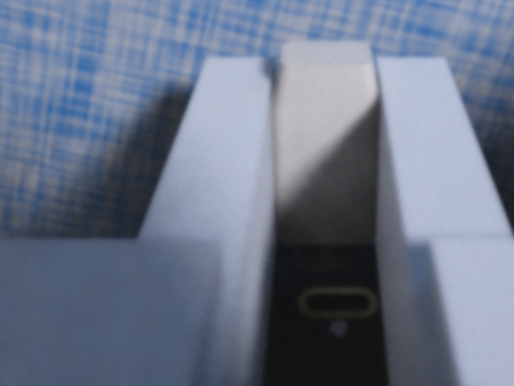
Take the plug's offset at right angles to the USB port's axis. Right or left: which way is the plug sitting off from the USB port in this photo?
left
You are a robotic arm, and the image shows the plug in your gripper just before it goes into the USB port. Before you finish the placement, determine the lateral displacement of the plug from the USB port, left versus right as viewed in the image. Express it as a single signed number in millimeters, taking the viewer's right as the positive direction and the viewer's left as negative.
-1.7 mm
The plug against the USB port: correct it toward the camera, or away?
toward the camera
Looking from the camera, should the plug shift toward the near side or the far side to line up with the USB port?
Near side
